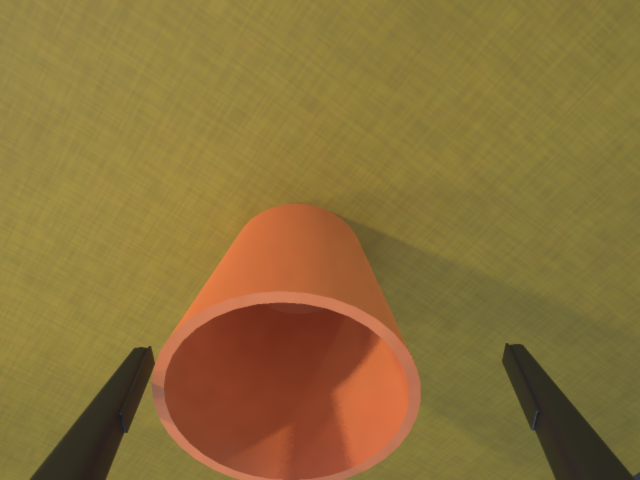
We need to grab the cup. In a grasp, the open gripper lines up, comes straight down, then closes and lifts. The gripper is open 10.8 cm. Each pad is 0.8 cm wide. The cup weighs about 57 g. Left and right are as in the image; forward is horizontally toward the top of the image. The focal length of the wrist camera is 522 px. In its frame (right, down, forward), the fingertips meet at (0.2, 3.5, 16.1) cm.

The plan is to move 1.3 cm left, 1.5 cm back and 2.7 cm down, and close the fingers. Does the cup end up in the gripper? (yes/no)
yes

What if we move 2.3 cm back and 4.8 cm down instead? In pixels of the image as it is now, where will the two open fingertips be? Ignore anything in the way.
(195, 318) and (458, 315)

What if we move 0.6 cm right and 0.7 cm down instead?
(179, 341) and (517, 338)

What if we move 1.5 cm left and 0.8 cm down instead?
(114, 338) and (448, 335)

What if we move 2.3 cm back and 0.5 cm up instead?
(160, 420) and (495, 418)

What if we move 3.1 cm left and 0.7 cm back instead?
(59, 371) and (401, 368)
